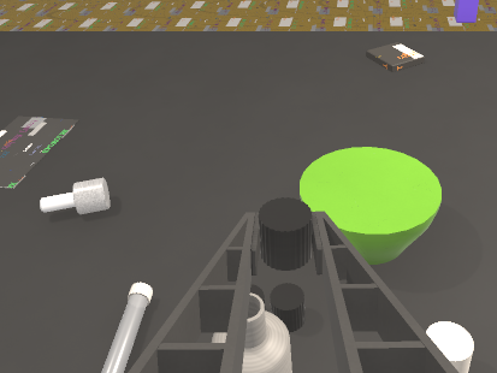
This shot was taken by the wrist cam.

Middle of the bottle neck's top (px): (245, 306)
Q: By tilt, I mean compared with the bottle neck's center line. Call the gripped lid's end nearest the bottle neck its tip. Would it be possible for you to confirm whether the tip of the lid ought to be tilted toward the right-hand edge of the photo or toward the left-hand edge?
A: It ought to be tilted toward the right-hand edge.
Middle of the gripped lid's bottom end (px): (285, 252)
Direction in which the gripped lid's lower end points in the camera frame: [0.03, 0.86, 0.51]
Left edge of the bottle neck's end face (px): (227, 308)
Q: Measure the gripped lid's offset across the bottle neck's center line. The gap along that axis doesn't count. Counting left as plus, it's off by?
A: -14 mm
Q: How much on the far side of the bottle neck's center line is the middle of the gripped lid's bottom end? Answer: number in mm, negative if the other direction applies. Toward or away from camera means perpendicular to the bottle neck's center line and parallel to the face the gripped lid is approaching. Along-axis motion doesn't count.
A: 7
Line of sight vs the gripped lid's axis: 47°
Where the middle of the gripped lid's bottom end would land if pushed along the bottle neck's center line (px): (288, 285)
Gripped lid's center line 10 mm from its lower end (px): (285, 226)
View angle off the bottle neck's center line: 40°
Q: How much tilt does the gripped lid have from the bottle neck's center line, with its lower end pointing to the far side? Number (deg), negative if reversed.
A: -2
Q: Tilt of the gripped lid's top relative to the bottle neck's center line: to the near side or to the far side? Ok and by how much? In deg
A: Far side, 2°
